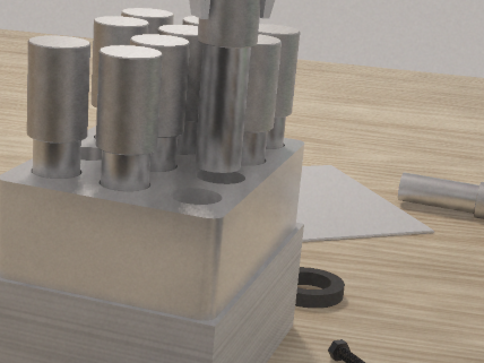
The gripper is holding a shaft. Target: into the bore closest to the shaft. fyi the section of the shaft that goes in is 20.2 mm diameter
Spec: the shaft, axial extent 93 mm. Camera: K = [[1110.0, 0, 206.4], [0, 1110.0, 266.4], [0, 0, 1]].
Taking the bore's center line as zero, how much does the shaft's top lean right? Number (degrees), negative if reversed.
0
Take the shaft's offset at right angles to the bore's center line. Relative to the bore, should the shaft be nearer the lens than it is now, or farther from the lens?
Nearer
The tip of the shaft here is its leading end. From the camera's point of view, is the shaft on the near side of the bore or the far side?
The far side.
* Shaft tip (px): (217, 165)
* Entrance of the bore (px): (220, 176)
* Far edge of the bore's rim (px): (221, 169)
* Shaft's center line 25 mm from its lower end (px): (222, 109)
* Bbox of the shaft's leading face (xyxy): [194, 159, 240, 172]
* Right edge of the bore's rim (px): (245, 178)
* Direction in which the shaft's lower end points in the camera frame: [-0.07, 0.93, 0.37]
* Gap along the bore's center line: 2.7 mm
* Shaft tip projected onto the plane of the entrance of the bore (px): (217, 171)
